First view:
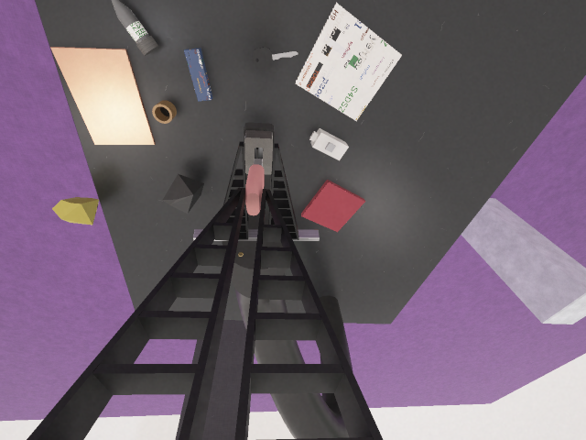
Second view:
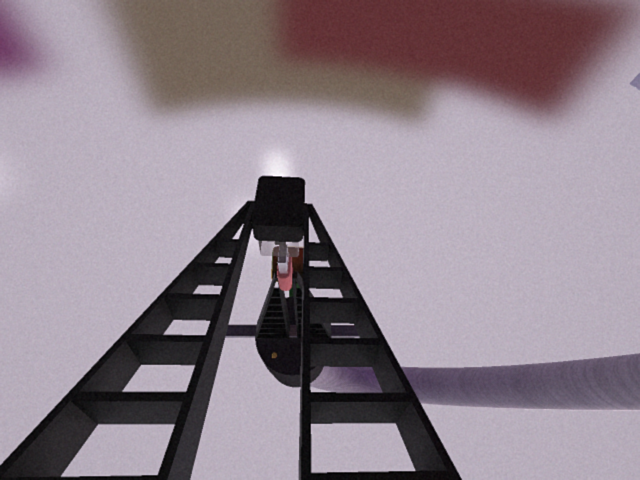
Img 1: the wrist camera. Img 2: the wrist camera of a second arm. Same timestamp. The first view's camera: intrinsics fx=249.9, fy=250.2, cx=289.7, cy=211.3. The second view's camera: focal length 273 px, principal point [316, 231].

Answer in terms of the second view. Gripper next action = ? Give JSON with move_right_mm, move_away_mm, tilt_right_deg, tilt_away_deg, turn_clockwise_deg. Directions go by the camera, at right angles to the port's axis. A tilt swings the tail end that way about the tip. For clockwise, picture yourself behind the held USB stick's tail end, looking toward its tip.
{"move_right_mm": -0.3, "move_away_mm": -3.4, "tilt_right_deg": -3, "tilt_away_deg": 0, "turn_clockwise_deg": 0}

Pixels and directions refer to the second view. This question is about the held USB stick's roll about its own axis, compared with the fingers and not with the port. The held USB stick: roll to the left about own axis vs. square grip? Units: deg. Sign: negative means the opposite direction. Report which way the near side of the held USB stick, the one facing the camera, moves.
0
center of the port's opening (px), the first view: [258, 157]
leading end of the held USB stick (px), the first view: [258, 168]
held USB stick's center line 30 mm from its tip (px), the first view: [253, 199]
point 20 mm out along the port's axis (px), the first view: [258, 172]
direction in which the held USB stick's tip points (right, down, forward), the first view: [-0.03, -0.60, 0.80]
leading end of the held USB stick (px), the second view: [282, 253]
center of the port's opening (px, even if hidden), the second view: [281, 234]
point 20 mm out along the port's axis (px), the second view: [282, 256]
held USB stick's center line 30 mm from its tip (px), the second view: [286, 278]
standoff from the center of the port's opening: 22.1 mm
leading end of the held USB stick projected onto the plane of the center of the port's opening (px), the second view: [281, 228]
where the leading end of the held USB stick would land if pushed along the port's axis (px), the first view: [258, 151]
